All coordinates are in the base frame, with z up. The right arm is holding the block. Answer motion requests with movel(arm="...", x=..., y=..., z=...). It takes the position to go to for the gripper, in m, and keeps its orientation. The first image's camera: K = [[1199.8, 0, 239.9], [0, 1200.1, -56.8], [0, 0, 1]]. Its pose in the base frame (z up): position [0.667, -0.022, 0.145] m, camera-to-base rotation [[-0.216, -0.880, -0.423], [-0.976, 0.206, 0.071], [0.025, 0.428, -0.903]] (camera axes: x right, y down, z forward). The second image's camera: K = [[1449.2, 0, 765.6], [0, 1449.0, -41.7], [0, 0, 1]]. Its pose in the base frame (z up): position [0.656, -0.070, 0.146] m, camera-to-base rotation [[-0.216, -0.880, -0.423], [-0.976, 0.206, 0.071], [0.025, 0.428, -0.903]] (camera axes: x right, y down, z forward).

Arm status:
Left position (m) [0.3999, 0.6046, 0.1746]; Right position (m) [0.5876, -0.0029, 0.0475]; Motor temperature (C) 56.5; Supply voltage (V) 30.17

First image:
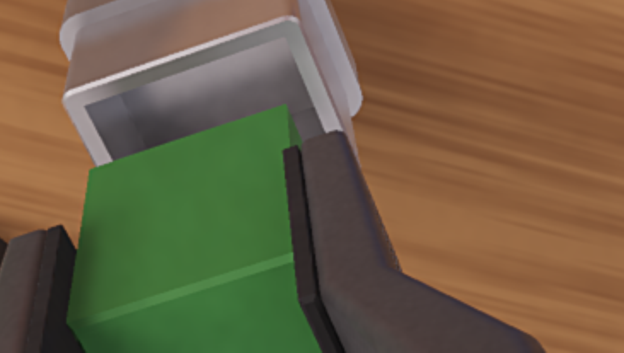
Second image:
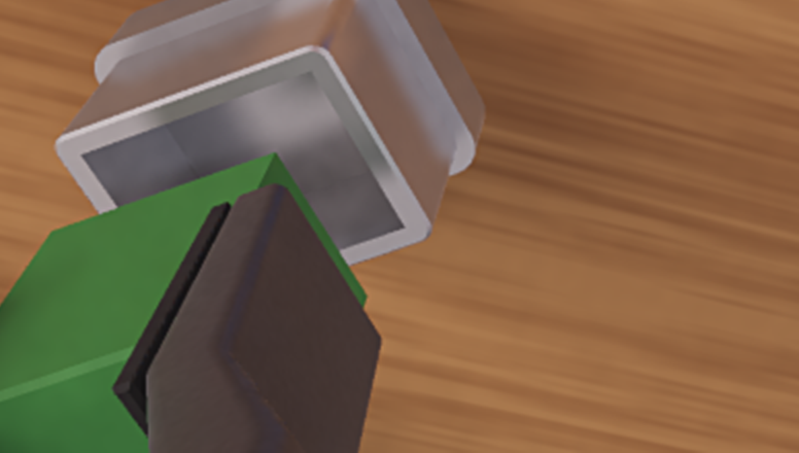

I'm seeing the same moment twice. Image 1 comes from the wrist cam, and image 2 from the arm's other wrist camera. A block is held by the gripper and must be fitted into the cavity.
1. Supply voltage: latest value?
30.17 V
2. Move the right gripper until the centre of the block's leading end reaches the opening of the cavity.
movel(arm="right", x=0.5880, y=-0.0028, z=0.0369)
